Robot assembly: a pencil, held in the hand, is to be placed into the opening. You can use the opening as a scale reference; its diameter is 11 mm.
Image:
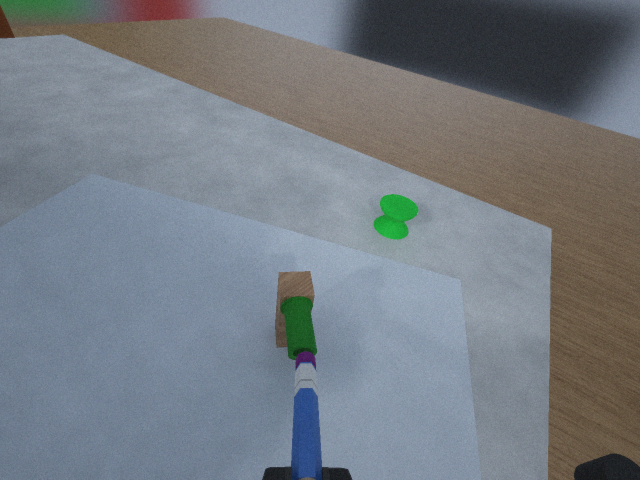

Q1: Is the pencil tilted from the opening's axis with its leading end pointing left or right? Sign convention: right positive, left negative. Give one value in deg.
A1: 4
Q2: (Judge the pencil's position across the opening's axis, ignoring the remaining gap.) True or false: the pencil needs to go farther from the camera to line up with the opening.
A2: True
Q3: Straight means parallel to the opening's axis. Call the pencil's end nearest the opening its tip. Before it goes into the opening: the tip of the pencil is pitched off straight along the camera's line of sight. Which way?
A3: Away from the lens
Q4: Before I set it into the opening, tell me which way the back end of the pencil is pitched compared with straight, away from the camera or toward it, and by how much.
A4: Toward the camera by 32°
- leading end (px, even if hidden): (305, 359)
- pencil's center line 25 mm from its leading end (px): (306, 392)
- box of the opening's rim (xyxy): [292, 348, 312, 358]
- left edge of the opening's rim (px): (292, 355)
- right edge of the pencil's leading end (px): (313, 358)
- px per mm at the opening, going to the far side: 0.8
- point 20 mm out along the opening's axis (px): (307, 390)
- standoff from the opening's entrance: 8.4 mm
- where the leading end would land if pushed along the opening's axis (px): (303, 344)
